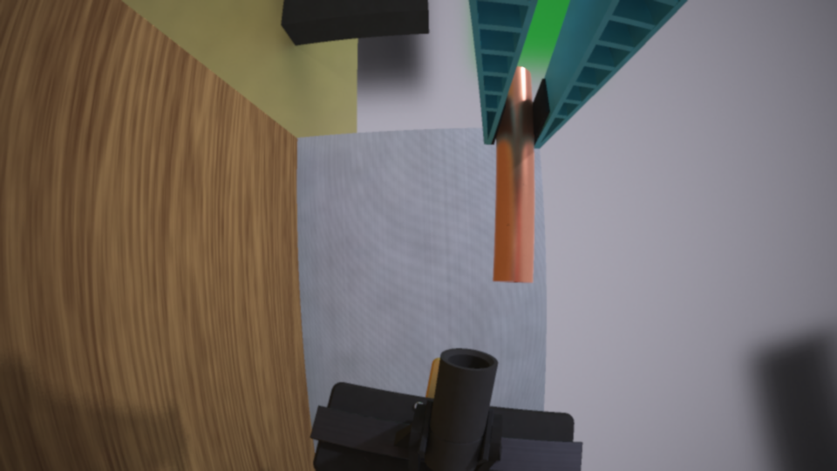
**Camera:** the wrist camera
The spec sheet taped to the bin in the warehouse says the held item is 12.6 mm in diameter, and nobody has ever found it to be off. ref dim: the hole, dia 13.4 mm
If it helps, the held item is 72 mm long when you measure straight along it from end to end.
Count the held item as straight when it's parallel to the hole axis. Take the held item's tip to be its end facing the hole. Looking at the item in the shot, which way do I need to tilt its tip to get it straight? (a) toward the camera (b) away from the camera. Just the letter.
b

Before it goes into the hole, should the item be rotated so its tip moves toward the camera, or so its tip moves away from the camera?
It should be rotated so its tip moves away from the camera.

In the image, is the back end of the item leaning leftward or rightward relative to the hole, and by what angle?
Leftward, 6°

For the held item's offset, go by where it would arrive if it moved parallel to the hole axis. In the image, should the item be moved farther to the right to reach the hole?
No

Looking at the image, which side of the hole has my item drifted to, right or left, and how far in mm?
Right, 9.5 mm

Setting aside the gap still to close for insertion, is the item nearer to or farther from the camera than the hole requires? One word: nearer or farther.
farther

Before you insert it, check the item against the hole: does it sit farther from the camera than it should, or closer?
Farther

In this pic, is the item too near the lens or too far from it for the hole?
Too far
